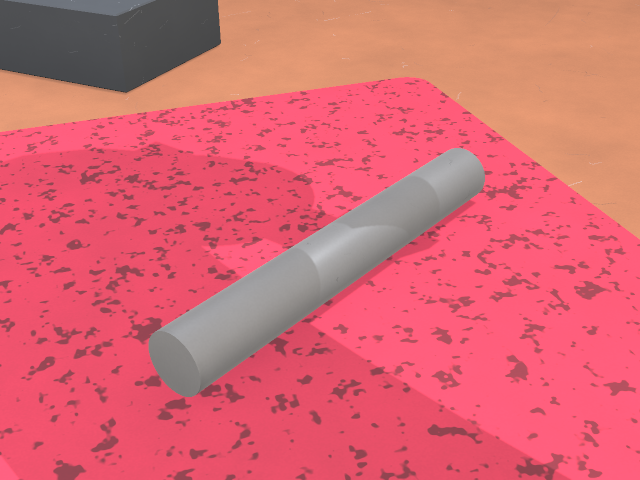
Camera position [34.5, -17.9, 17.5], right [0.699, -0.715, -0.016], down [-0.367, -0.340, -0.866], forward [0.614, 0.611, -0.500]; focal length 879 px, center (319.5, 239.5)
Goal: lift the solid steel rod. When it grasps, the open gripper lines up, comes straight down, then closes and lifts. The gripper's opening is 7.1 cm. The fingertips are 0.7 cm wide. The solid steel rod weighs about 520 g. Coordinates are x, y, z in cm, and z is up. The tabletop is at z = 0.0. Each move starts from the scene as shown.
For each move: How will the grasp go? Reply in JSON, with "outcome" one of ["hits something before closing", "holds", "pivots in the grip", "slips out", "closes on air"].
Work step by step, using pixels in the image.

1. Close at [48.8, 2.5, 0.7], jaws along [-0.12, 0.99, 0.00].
Open fingertips: [120, 277] and [271, 348]
Their height above the table: 0.7 cm
Way in: clear.
The fingers overlap it by 1.6 cm from their tips.
Width at the pads: 2.2 cm
Once gripped, the pads press on it about 5° from head-on.
Weight: about 520 g
Center of mass: [342, 252], 5.5 cm horizontally from the middle of where it's gripped
That's more twist than the pads can resist.
Answer: {"outcome": "pivots in the grip"}

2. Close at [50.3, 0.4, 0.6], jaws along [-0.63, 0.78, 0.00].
Open fingertips: [161, 313] and [372, 322]
Their height above the table: 0.6 cm
Way in: clear.
The fingers overlap it by 1.6 cm from their tips.
Width at the pads: 3.1 cm
Once gripped, the pads press on it about 30° from head-on.
Weight: about 520 g
Center of mass: [342, 252], 4.4 cm horizontally from the middle of where it's gripped
That's more twist than the pads can resist.
Answer: {"outcome": "pivots in the grip"}

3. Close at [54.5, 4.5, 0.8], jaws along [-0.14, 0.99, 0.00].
Open fingertips: [206, 202] and [348, 253]
Their height above the table: 0.8 cm
Way in: a finger hits the solid steel rod at [354, 218].
Answer: {"outcome": "hits something before closing"}

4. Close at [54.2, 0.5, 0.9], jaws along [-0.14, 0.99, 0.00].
Open fingertips: [265, 237] and [428, 297]
Their height above the table: 0.9 cm
Way in: clear.
The fingers overlap it by 1.4 cm from their tips.
Width at the pads: 2.2 cm
Once gripped, the pads press on it head-on.
Weight: about 520 g
Center of mass: [342, 252], 0.4 cm horizontally from the middle of where it's gripped
The pads can hold that.
Answer: {"outcome": "holds"}

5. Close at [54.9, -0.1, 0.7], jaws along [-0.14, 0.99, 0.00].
Open fingertips: [290, 240] and [455, 299]
Their height above the table: 0.7 cm
Way in: clear.
The fingers overlap it by 1.5 cm from their tips.
Width at the pads: 2.2 cm
Once gripped, the pads press on it head-on.
Weight: about 520 g
Center of mass: [342, 252], 0.2 cm horizontally from the middle of where it's gripped
The pads can hold that.
Answer: {"outcome": "holds"}
